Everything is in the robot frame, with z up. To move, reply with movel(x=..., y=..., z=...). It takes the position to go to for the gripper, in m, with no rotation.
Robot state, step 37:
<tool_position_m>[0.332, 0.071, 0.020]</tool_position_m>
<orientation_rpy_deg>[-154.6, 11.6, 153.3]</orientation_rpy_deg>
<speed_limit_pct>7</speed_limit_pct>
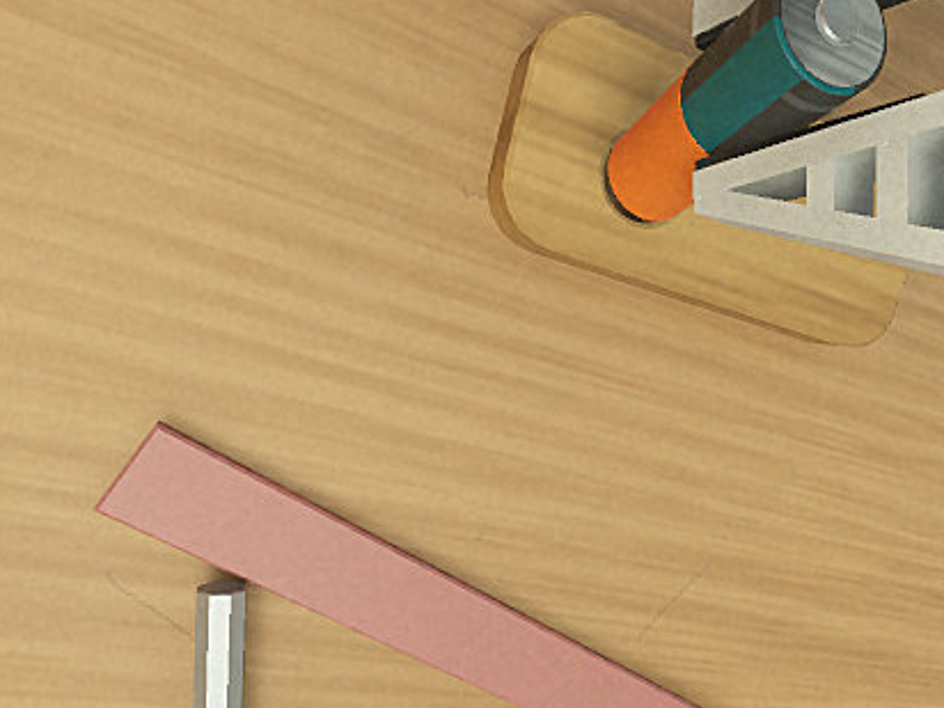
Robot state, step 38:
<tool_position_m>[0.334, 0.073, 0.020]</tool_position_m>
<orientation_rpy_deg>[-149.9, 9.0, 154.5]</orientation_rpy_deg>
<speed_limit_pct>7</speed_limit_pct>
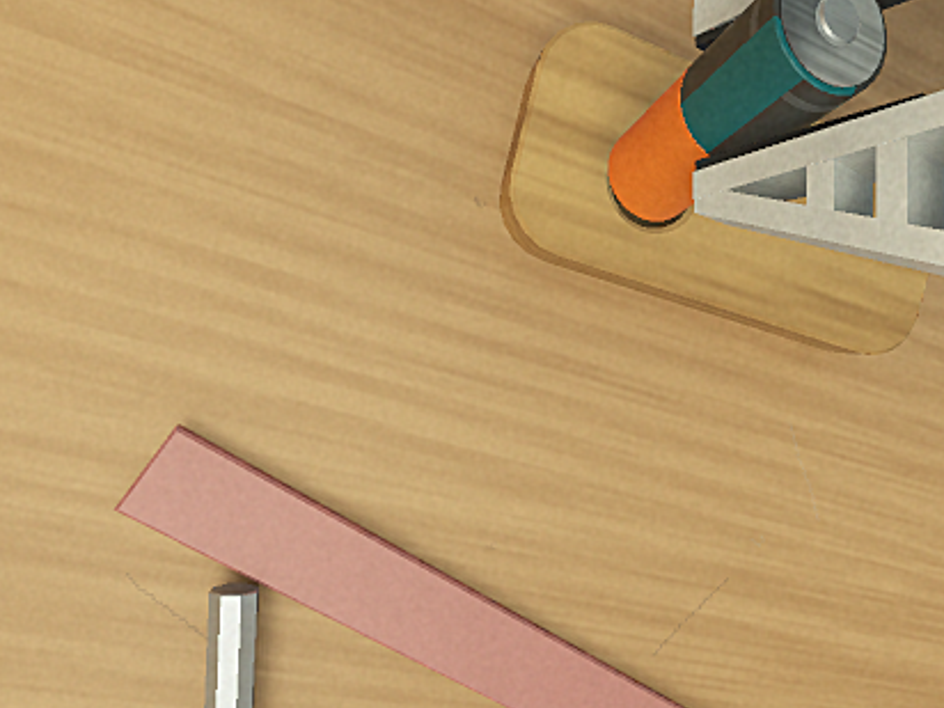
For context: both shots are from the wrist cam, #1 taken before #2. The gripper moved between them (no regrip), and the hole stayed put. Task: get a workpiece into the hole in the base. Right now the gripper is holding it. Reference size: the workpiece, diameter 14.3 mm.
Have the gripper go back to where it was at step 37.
movel(x=0.332, y=0.071, z=0.020)
